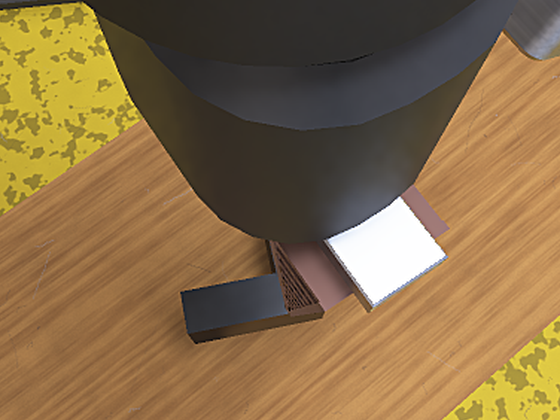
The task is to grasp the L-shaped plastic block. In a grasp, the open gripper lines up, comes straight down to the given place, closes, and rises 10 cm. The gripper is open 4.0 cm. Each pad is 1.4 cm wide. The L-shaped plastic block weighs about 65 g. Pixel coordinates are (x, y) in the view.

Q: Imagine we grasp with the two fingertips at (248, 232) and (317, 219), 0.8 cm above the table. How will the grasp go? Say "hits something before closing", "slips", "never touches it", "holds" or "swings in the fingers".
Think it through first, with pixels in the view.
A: Way in: clear.
The fingers overlap it by 2.4 cm from their tips.
Width at the pads: 2.1 cm
Once gripped, the pads press on it head-on.
Weight: about 65 g
Center of mass: (265, 288), 3.7 cm horizontally from the middle of where it's gripped
The pads can hold that.
Answer: holds
